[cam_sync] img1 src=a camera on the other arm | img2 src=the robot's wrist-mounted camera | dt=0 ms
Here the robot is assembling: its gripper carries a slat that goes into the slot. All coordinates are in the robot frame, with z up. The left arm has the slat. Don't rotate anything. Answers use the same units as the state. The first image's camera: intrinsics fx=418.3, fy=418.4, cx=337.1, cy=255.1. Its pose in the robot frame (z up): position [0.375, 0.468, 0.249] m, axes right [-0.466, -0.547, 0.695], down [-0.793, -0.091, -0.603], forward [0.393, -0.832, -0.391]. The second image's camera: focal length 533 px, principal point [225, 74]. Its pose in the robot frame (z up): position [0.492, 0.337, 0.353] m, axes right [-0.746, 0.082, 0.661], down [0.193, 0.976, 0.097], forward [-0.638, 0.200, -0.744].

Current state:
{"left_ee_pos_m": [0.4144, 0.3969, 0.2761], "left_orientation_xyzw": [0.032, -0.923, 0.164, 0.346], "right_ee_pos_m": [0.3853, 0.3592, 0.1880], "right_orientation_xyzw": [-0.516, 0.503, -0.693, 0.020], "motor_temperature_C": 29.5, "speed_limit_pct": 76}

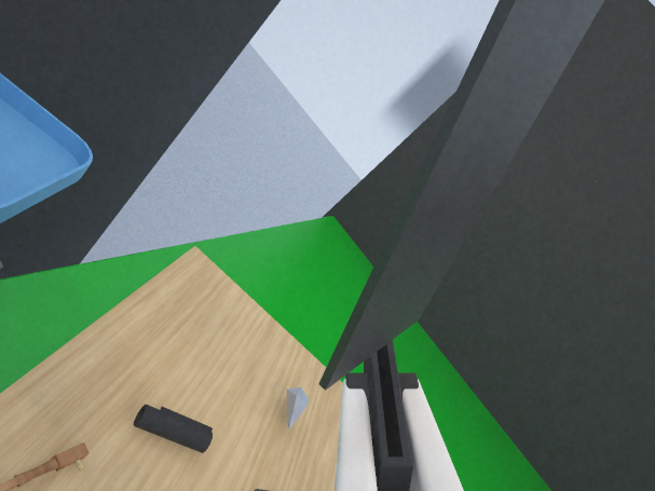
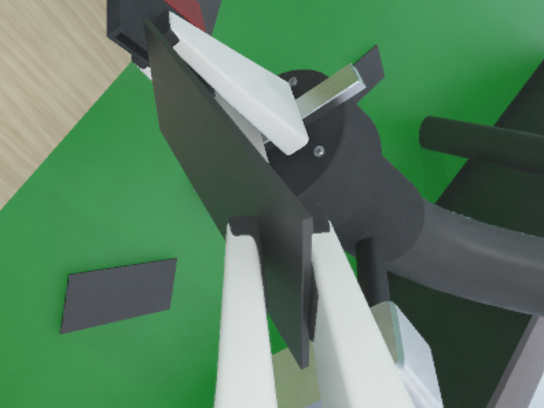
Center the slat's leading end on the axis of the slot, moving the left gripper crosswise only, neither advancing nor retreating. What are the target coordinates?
[0.4106, 0.3982, 0.2777]
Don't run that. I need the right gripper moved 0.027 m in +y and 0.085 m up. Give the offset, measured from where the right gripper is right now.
[0.0000, 0.0270, 0.0850]
